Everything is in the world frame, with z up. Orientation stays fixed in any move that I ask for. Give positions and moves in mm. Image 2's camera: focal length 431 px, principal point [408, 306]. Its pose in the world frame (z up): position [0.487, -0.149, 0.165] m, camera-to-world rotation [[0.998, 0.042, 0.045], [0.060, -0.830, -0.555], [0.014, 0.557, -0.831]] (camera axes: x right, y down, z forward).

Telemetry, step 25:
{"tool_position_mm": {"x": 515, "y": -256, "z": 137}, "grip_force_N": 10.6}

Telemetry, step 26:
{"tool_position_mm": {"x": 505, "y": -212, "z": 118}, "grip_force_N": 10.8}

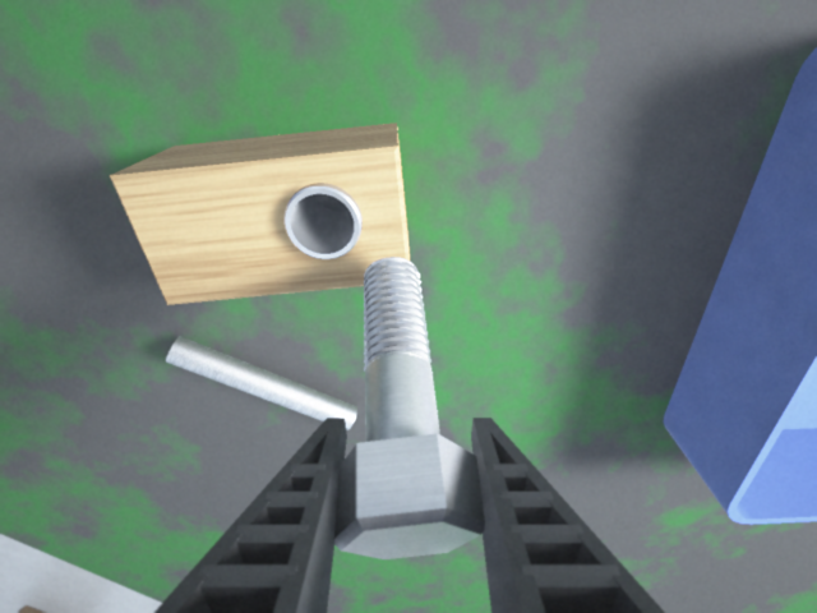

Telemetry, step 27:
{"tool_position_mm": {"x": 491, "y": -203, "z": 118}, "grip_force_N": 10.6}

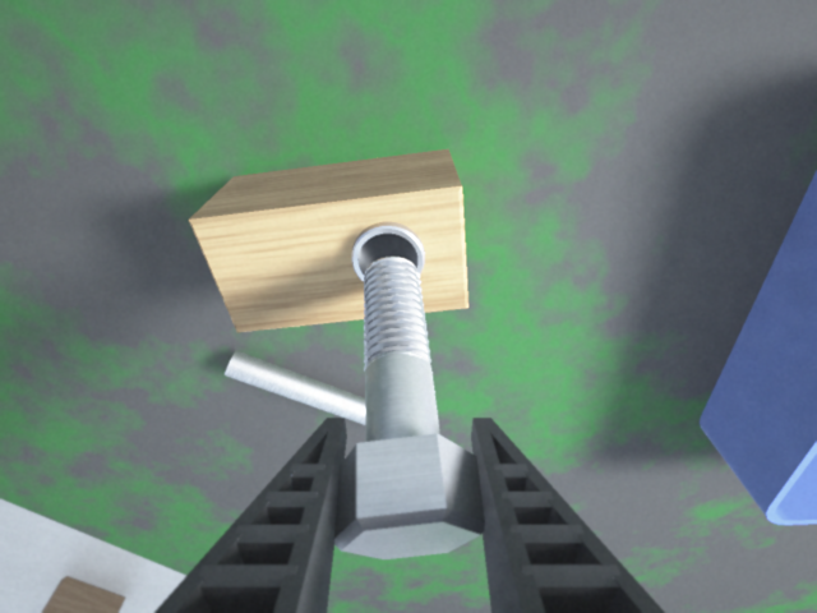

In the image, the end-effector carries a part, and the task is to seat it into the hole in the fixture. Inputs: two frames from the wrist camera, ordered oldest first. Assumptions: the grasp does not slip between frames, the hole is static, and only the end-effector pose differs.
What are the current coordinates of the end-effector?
{"x": 491, "y": -203, "z": 118}
